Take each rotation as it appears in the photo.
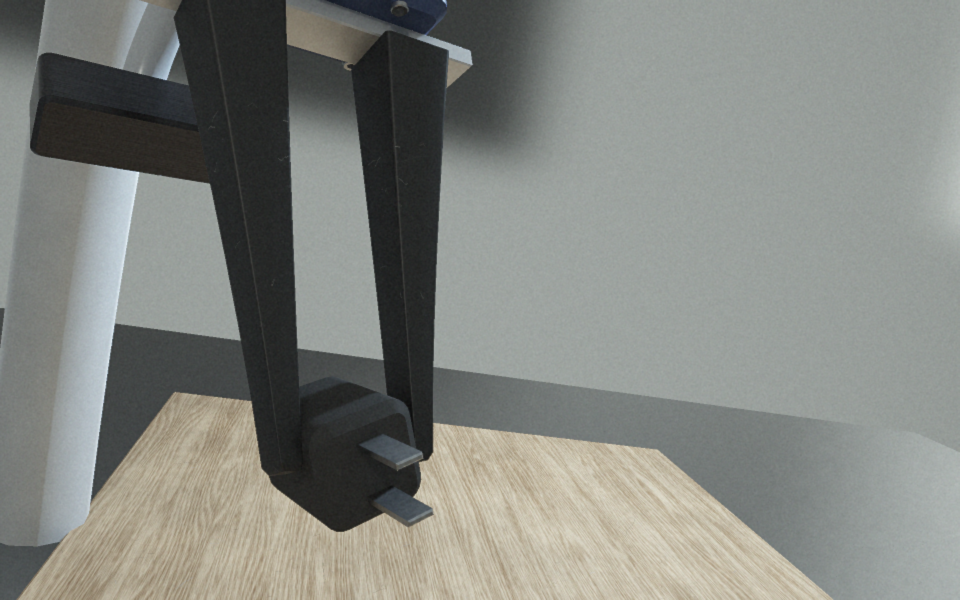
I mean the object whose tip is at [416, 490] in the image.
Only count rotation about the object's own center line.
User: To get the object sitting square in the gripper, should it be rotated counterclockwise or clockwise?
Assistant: clockwise

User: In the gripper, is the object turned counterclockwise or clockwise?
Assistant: counterclockwise
